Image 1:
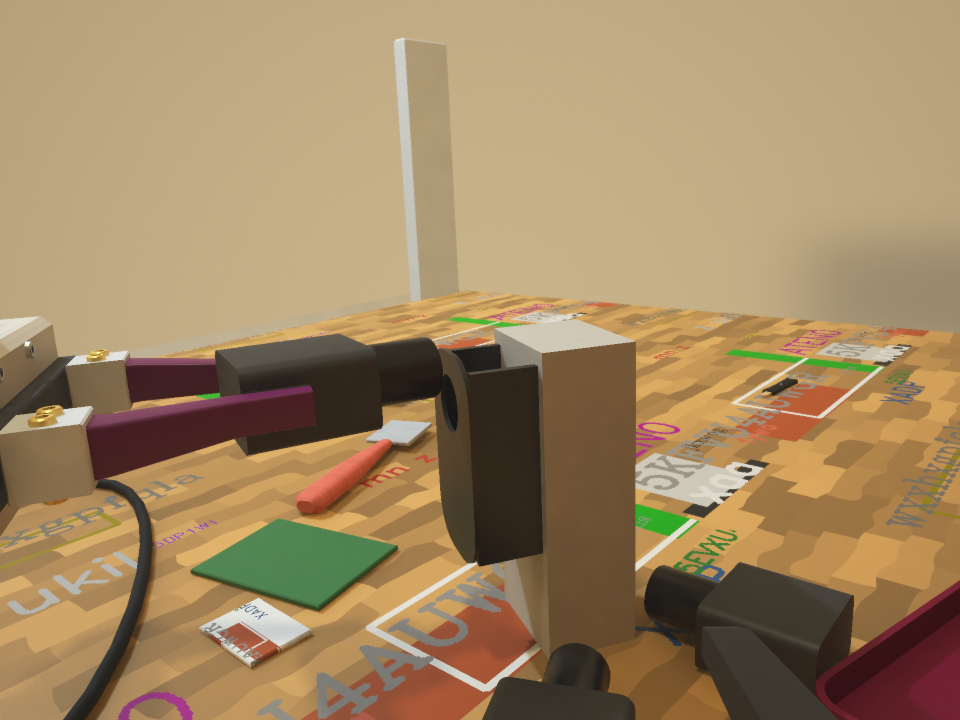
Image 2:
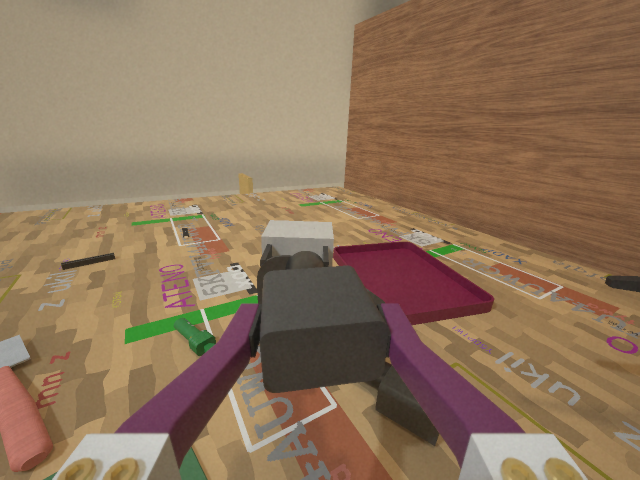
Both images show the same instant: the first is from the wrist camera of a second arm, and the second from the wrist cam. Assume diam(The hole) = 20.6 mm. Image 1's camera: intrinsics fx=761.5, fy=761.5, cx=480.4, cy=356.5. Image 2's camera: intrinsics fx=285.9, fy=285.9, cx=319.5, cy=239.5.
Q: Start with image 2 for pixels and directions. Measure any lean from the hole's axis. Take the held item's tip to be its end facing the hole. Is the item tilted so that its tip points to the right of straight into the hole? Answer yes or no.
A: no
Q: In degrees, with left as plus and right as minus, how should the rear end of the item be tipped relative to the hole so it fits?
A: +9°
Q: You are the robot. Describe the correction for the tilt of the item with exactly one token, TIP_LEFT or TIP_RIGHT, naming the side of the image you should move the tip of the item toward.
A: TIP_RIGHT
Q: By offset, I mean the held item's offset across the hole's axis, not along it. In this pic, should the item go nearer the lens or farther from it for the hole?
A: Farther
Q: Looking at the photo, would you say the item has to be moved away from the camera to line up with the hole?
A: Yes
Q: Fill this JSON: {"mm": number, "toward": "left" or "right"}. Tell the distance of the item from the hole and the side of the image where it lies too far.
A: {"mm": 5.8, "toward": "right"}
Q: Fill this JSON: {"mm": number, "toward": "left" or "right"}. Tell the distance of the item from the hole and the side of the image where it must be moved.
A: {"mm": 5.8, "toward": "left"}
